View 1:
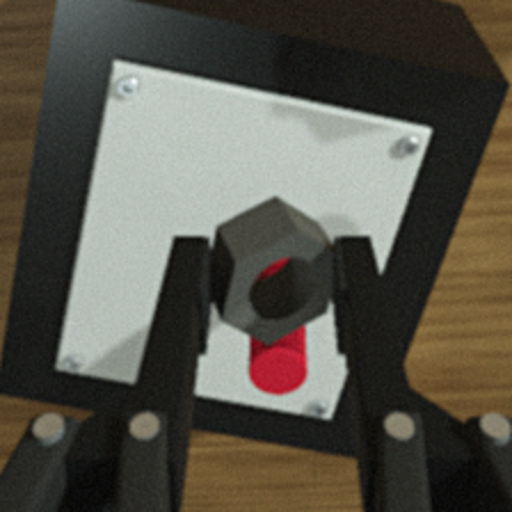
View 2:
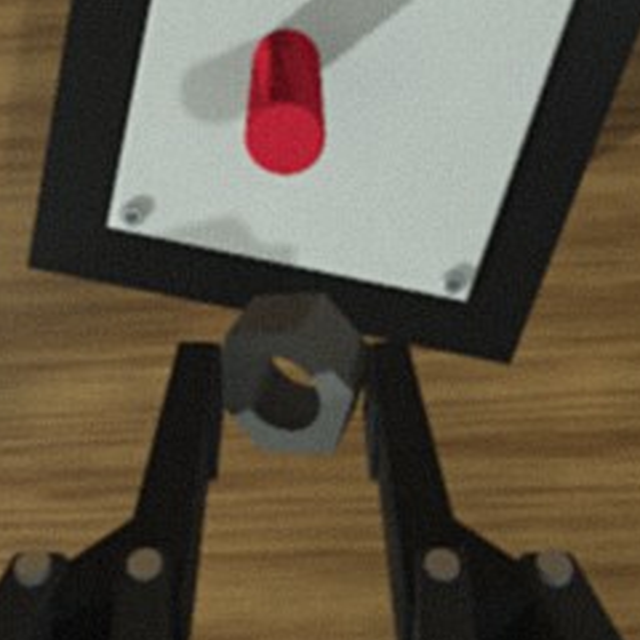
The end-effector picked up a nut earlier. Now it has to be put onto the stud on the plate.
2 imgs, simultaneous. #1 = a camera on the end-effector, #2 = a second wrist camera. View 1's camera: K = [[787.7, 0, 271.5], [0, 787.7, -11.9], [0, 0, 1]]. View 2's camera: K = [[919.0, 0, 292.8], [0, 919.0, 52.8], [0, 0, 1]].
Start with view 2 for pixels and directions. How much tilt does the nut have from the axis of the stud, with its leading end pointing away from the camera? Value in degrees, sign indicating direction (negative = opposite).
1

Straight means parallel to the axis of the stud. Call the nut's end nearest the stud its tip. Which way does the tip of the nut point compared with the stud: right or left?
Right

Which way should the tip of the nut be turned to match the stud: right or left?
Left

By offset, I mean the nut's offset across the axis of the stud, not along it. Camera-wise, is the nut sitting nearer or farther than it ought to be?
farther

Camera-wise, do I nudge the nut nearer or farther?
nearer

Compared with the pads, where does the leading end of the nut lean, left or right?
right
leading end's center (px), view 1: (261, 250)
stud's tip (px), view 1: (278, 373)
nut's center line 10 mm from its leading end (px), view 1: (277, 278)
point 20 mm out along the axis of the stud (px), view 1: (278, 442)
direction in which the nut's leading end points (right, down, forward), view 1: [-0.37, -0.33, 0.87]
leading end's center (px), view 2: (305, 350)
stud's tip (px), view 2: (285, 140)
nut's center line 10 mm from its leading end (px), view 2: (286, 382)
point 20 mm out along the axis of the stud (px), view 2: (284, 191)
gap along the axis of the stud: 0.60 cm
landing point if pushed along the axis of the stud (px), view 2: (305, 331)
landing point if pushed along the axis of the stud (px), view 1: (261, 233)
